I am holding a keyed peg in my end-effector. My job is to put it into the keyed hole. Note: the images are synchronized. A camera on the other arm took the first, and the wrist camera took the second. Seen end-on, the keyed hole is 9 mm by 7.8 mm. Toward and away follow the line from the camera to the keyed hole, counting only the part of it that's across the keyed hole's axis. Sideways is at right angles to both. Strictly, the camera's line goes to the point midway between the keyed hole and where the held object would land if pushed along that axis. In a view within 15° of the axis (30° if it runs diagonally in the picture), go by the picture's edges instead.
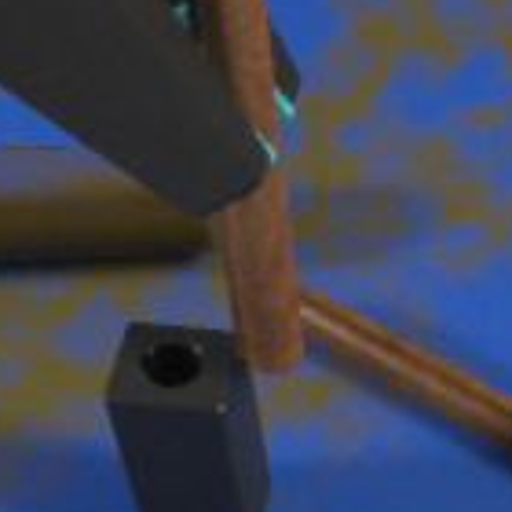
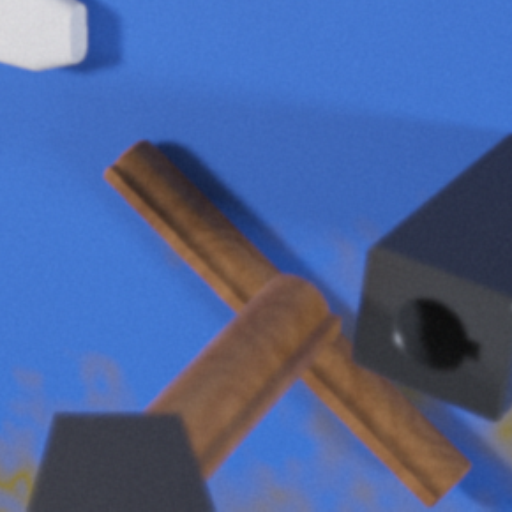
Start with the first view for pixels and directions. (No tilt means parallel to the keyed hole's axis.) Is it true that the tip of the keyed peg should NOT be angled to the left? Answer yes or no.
yes
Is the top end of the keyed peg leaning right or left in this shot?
Right.
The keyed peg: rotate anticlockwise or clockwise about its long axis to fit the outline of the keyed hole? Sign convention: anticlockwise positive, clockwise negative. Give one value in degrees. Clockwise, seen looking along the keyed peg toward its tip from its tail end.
+1
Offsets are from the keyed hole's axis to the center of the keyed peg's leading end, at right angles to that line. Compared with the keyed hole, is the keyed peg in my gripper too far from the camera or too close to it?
It's too close to the camera.
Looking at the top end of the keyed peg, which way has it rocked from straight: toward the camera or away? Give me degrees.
Away from the camera, 7°
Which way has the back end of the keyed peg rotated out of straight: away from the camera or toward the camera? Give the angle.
Away from the camera, 7°
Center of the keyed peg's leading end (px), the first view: (276, 358)
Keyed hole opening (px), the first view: (174, 364)
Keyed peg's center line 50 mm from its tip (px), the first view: (234, 33)
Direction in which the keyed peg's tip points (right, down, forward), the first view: [0.01, 0.69, 0.72]
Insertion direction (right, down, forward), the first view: [0.01, 0.59, 0.81]
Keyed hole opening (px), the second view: (431, 335)
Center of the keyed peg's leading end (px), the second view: (299, 304)
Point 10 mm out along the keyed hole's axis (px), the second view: (386, 378)
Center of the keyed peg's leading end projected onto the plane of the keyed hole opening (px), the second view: (307, 298)
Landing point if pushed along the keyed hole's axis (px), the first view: (277, 366)
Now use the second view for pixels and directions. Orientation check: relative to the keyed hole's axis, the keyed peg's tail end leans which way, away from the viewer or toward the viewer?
Away
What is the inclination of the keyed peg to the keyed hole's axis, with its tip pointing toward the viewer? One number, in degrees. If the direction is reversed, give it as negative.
+6
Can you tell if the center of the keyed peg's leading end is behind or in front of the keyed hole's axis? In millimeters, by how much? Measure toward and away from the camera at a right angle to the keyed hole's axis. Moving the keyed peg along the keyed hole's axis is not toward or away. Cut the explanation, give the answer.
Behind, 8.9 mm
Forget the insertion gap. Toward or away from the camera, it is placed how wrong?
Too far away from the camera
